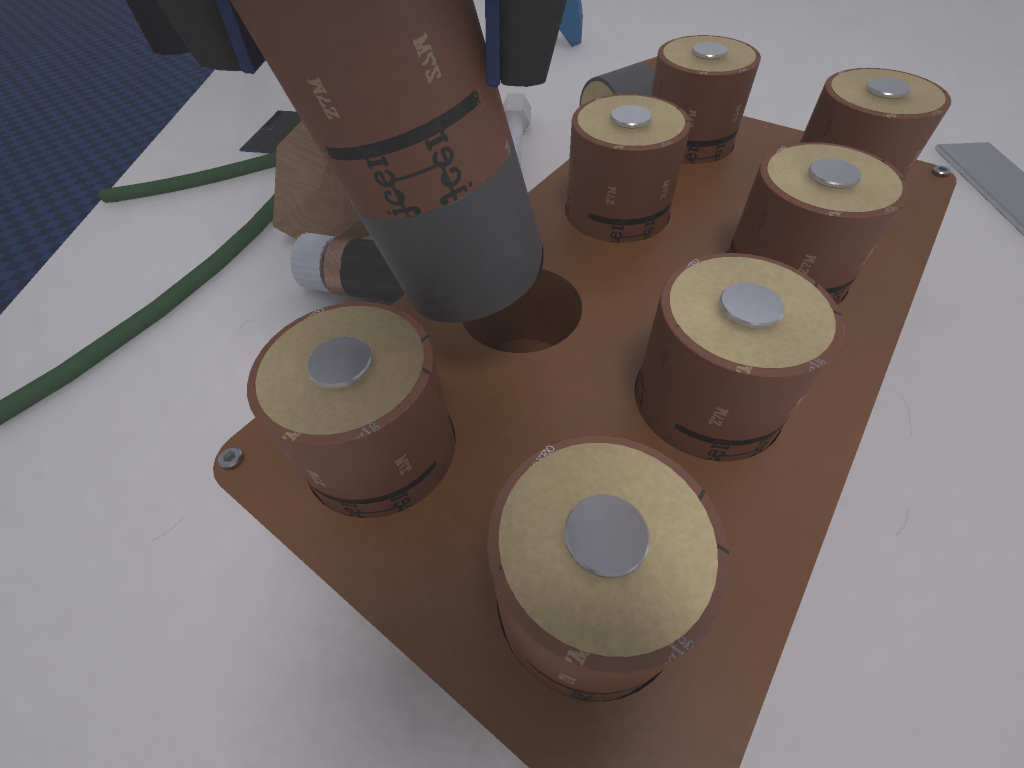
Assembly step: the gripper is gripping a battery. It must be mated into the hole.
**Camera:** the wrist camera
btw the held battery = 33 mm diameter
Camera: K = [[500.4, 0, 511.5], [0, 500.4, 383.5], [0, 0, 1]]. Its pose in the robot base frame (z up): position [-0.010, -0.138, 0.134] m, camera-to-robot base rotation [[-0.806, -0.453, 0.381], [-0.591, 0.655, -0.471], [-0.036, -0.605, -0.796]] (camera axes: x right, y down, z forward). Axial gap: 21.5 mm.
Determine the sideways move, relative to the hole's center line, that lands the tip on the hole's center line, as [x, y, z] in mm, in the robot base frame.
[-2.1, -14.3, 0.0]
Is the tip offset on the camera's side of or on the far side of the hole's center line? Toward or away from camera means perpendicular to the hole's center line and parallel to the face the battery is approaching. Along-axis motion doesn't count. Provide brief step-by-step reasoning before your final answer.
Tip at [475, 271], hole at [520, 306]
Gap along the axis ≈ 21.5 mm
Pushed straight in, it lands at [482, 334]
Its miss has a component of 25.4 px towards the camera
Scale that way ≈ 2.65 px/mm
Offset = 25.4 / 2.65 = 9.6 mm
So: camera's side
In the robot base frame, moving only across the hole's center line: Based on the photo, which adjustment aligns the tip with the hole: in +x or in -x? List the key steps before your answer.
Move right ≈ 10.8 mm, along [-0.77, -0.64, 0.00]
Move away from the camera ≈ 9.6 mm, along [0.64, -0.77, 0.00]
x: 10.8 × -0.77 + 9.6 × 0.64 = -2.2 mm
So: -x
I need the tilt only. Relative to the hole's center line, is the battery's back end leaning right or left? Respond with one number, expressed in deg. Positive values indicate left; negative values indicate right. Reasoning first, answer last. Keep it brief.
Tip at [475, 271]
50 mm back along its center line: [369, 25]
If it were straight, that would be at [443, 12]
The difference has a component of 77.5 px left
At about 6.54 px/mm, that's 77.5 / 6.54 = 11.9 mm
Its back end leans asin(11.9 / 50) = 14° that way, so its tip points right
So: 14
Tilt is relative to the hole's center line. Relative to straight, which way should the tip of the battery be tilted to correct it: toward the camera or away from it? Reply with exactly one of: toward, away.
away
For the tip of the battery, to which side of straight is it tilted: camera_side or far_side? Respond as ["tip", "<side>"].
["tip", "camera_side"]
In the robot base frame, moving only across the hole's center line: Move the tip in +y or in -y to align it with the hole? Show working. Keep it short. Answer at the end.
Move right ≈ 10.8 mm, along [-0.77, -0.64, 0.00]
Move away from the camera ≈ 9.6 mm, along [0.64, -0.77, 0.00]
y: 10.8 × -0.64 + 9.6 × -0.77 = -14.3 mm
So: -y
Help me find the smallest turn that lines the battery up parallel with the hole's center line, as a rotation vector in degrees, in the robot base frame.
[8, -12, 0]
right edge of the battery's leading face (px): [544, 252]
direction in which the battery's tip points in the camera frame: [0.27, 0.59, 0.76]
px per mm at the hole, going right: 3.6
